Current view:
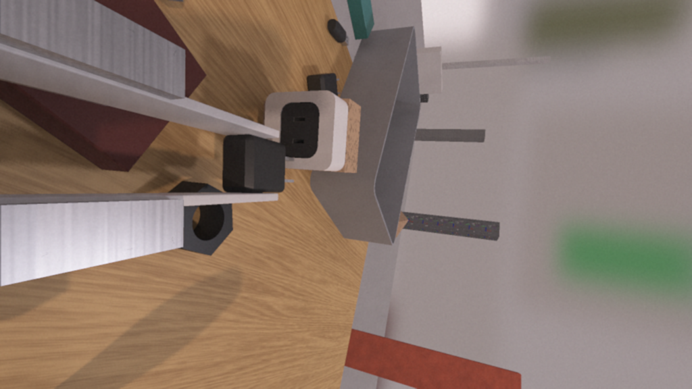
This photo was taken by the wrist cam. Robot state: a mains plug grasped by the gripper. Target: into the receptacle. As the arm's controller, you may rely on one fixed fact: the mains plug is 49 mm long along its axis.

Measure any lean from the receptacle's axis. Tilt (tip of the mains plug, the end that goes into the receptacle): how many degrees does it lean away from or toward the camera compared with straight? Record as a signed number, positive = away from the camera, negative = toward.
2°
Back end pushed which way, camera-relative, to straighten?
Away from the camera.
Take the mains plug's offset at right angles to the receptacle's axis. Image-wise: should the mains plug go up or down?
Up
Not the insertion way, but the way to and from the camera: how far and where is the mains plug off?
2.0 mm too far from the camera
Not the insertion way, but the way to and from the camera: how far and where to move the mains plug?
2.0 mm closer to the camera
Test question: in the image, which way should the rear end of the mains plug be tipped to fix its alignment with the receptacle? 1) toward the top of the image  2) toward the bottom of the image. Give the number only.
2
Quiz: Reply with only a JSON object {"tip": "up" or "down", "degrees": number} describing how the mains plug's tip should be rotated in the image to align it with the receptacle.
{"tip": "up", "degrees": 3}
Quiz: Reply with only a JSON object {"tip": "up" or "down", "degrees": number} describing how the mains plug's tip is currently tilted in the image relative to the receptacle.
{"tip": "down", "degrees": 3}
